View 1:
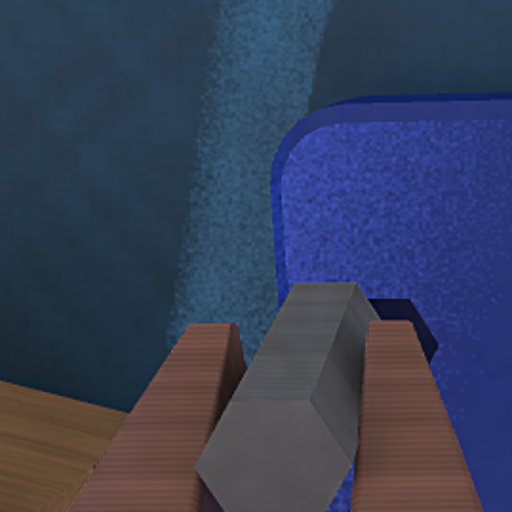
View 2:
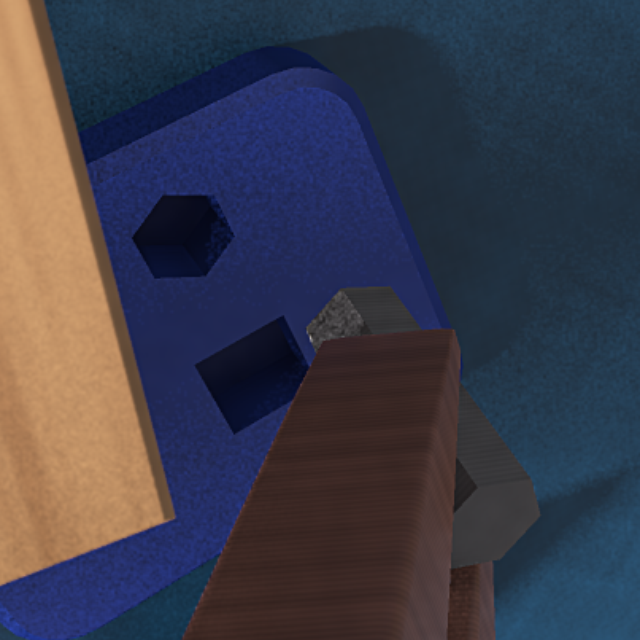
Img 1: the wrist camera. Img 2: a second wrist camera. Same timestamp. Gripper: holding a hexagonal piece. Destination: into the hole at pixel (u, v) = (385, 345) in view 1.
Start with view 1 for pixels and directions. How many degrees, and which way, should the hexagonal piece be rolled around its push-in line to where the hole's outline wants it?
2° counterclockwise.
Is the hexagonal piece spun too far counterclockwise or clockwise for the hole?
Clockwise
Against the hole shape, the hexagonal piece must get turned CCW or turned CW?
CCW
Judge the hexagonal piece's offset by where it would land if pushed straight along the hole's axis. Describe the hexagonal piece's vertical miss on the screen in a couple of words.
Too far up
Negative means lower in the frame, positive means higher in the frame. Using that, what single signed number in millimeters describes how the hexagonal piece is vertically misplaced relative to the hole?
+8.9 mm
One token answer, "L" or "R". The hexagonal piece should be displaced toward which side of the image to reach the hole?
L
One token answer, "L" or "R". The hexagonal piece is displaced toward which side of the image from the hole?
R
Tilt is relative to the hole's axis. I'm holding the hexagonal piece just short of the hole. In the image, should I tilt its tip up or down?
Down
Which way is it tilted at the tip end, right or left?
left
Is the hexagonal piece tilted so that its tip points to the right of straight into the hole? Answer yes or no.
no
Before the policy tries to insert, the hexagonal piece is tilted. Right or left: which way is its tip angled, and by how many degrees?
Left, 9 degrees
